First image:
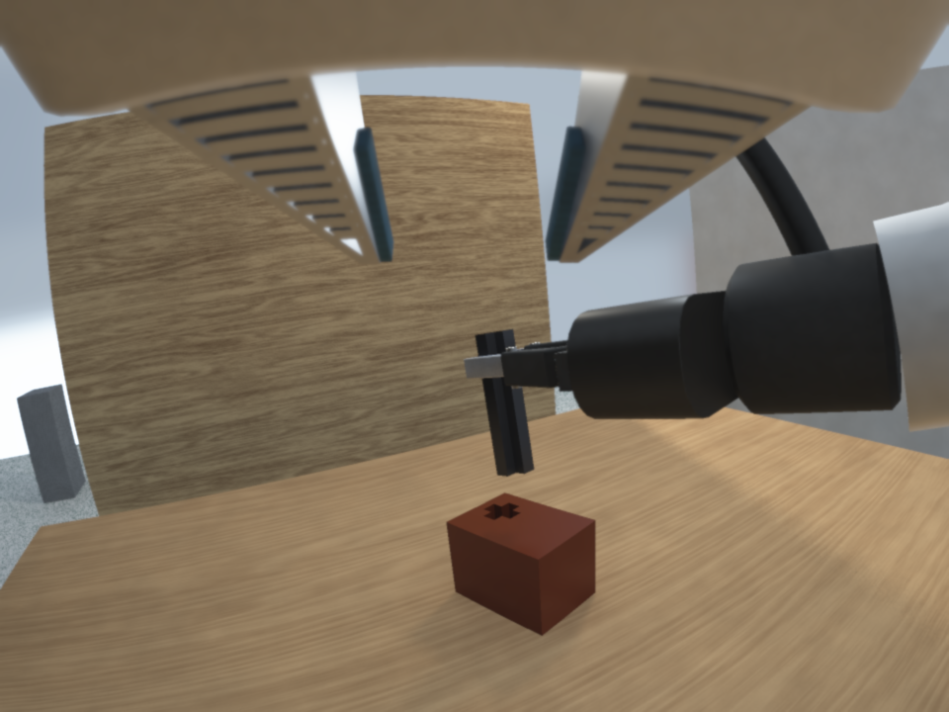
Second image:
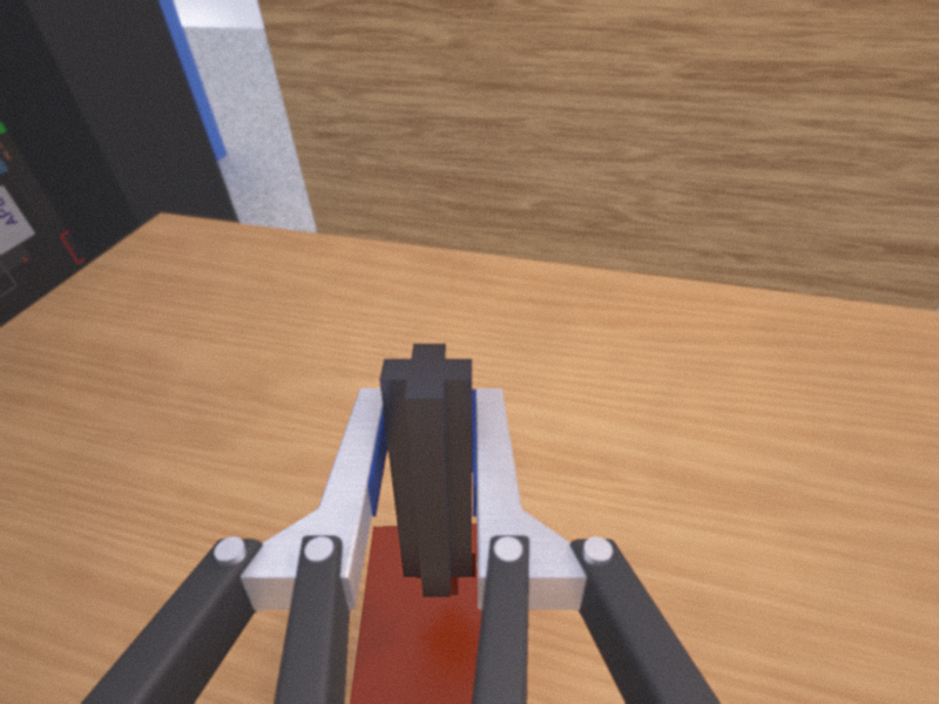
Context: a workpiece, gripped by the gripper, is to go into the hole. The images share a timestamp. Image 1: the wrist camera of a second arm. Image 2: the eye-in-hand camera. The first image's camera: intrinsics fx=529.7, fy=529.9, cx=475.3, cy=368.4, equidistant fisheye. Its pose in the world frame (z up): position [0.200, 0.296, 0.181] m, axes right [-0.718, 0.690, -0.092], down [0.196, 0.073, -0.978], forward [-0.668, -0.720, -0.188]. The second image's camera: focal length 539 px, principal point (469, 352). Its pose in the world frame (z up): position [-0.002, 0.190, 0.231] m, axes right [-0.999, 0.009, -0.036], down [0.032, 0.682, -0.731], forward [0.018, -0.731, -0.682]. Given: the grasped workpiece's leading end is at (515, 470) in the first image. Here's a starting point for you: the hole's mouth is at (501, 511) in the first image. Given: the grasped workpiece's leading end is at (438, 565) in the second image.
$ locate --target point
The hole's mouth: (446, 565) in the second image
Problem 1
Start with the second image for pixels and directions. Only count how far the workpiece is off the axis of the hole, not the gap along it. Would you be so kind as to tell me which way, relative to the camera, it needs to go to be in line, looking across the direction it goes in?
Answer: Away from the camera

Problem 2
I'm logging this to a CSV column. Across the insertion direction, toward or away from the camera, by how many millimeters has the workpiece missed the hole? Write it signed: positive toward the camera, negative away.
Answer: 13.0

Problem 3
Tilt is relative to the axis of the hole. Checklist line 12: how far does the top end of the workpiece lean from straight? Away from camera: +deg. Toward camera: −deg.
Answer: 7°

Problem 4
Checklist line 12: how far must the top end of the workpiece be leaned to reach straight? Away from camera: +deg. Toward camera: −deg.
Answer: -7°

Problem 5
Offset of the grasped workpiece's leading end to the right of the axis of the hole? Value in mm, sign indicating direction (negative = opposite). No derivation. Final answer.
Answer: -2.6

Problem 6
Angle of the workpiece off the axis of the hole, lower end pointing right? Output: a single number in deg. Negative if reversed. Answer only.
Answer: -3

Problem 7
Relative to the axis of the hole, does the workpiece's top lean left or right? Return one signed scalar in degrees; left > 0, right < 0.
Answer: -3
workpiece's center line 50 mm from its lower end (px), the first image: (501, 376)
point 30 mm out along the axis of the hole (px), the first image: (497, 461)
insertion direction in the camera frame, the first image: [0.09, 0.98, 0.19]
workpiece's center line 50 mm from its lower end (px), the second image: (431, 445)
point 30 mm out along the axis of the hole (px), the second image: (440, 521)
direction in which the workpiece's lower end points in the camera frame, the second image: [0.00, 0.82, 0.58]
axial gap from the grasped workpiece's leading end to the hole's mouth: 28.1 mm
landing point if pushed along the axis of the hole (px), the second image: (444, 604)
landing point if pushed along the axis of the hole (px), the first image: (518, 517)

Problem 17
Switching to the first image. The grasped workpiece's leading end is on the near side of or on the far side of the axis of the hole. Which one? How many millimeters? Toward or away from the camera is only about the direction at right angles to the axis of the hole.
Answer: near side, 9.5 mm

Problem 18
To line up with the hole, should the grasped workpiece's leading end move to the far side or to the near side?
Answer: far side
